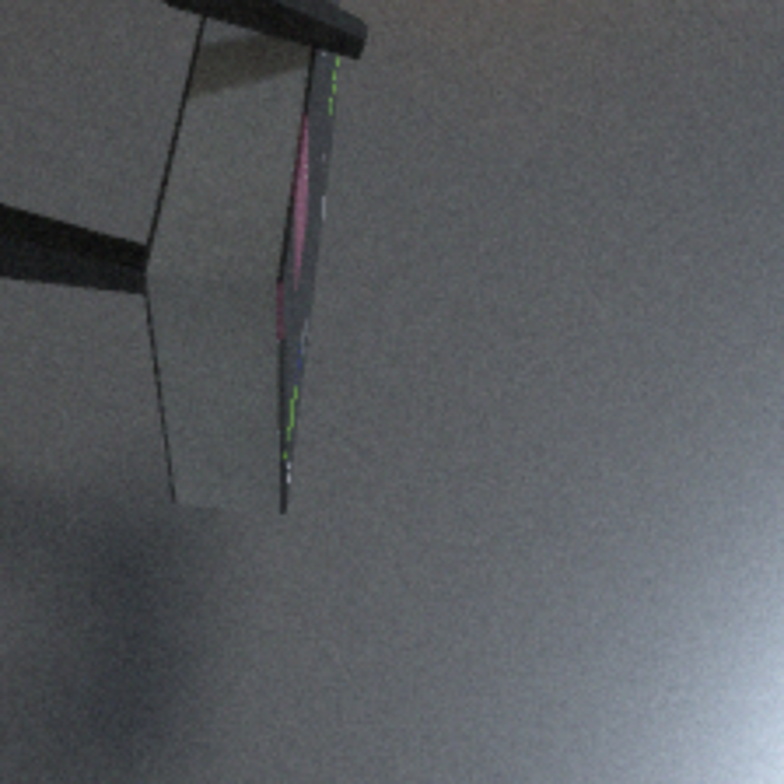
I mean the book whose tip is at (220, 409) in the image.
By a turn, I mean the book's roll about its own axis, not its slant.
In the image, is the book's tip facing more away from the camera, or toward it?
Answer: Toward

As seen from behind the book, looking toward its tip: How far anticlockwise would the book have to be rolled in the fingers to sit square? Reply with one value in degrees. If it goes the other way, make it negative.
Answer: 14

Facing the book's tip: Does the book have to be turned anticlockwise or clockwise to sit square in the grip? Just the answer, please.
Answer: Clockwise

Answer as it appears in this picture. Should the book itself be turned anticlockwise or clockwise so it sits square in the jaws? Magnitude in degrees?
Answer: Clockwise, 14°

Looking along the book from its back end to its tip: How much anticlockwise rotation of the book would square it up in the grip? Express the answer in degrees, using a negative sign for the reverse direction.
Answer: 14
